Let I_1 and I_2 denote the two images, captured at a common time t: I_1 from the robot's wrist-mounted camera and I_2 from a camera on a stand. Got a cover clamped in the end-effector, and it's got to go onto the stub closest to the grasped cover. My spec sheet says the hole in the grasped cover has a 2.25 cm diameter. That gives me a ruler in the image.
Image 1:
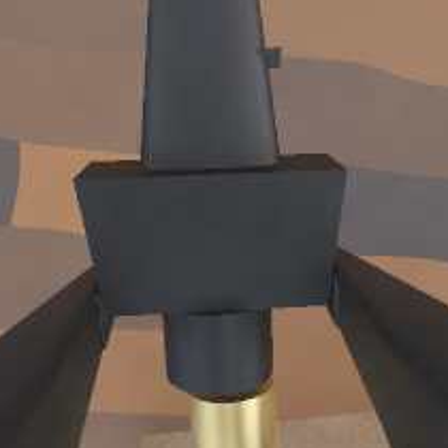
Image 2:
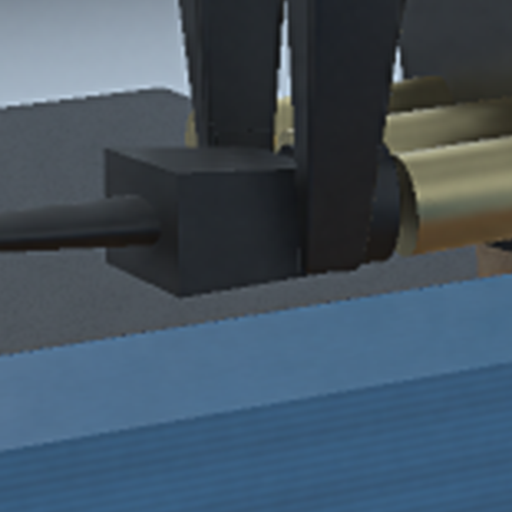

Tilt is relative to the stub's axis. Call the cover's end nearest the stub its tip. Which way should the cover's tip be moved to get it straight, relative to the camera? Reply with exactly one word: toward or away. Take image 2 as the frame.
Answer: away
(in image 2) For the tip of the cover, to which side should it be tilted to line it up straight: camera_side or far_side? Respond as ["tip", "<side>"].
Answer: ["tip", "far_side"]
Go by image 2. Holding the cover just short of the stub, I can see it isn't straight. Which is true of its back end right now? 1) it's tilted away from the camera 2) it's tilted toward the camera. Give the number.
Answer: 1
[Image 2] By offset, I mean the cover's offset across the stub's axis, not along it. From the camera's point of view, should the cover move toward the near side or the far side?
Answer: Toward the far side.
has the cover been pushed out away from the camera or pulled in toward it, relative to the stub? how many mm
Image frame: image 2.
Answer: pulled in toward the camera, 3 mm
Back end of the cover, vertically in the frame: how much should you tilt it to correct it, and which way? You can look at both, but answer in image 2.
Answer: 4°, down
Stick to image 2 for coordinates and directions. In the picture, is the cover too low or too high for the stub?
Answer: It's too high in the picture.
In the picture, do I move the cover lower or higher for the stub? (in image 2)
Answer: Move it lower in the picture.
